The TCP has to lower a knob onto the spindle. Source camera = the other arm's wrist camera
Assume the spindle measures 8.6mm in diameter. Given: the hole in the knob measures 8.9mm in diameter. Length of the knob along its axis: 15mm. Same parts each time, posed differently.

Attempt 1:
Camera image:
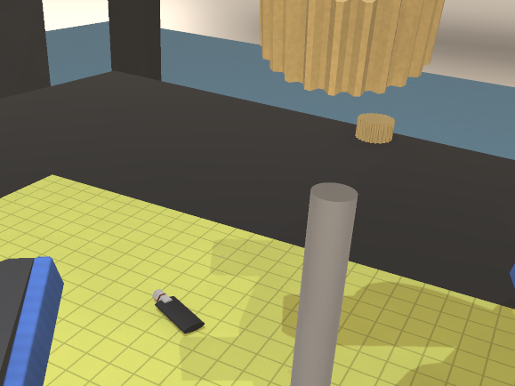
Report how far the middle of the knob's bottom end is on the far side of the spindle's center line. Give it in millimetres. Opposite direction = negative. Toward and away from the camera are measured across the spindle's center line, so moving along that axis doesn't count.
-3.4
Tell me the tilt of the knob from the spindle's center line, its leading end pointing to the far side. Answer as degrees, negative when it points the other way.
+23
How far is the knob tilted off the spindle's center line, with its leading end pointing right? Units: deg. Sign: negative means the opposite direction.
0

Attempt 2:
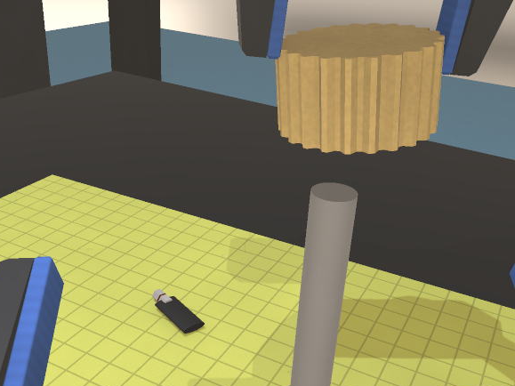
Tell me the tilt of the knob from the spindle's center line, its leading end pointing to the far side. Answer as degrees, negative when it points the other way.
+2
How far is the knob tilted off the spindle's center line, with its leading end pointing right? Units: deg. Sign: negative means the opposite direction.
+6

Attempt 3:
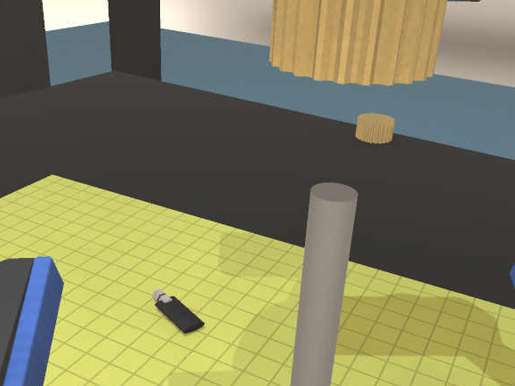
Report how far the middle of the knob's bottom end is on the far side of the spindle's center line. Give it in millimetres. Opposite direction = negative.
0.0
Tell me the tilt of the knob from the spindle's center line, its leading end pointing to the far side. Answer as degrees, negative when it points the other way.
0
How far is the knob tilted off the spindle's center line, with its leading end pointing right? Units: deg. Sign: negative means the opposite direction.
0

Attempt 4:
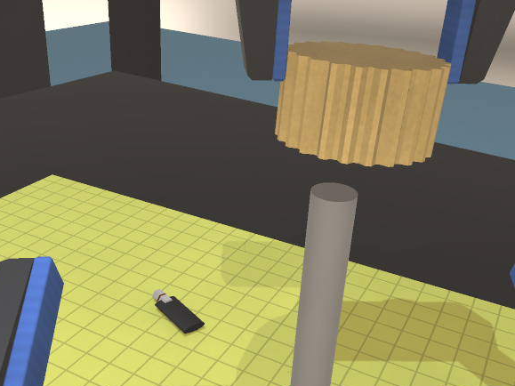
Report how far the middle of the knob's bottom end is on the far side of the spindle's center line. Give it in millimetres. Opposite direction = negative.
-1.1
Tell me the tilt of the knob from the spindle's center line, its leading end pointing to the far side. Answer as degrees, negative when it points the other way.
-3
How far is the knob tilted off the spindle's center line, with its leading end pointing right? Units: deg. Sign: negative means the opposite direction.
-2

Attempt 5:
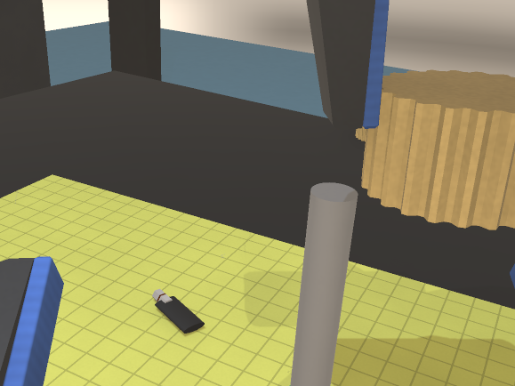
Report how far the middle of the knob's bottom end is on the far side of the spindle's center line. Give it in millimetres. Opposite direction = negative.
-16.6
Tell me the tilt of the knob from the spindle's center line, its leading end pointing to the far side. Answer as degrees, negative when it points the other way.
-2
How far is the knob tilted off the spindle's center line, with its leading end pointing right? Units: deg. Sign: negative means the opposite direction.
+2
